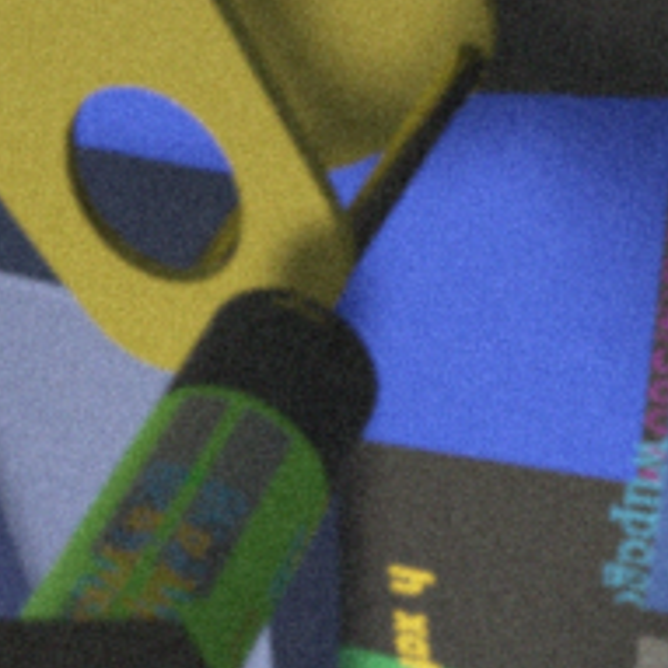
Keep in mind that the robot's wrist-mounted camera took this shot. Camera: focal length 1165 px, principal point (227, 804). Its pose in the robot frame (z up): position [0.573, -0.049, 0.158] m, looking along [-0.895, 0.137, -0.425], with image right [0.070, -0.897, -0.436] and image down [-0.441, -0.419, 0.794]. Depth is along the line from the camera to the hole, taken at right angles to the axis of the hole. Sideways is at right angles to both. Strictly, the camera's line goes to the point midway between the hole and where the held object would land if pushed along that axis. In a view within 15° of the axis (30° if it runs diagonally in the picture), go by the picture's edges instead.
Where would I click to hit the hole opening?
(152, 192)

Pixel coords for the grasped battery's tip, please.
(292, 369)

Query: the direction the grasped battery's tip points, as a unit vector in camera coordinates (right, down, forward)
[0.40, -0.81, 0.44]

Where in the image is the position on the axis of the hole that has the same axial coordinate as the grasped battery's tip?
(104, 250)

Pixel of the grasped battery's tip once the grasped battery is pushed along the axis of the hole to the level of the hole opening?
(332, 306)

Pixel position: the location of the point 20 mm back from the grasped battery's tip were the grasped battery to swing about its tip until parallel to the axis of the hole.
(212, 491)

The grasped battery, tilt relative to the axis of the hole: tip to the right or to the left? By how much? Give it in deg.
2° left

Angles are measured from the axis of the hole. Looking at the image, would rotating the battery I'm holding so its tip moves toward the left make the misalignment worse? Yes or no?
Yes

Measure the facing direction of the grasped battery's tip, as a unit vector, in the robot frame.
[-0.01, 0.04, -1.00]

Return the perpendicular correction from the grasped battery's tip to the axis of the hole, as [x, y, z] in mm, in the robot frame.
[5.6, 23.4, 0.0]

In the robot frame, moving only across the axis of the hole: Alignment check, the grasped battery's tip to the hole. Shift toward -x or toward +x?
+x

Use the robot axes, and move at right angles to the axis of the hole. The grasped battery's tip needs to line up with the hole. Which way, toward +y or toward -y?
+y
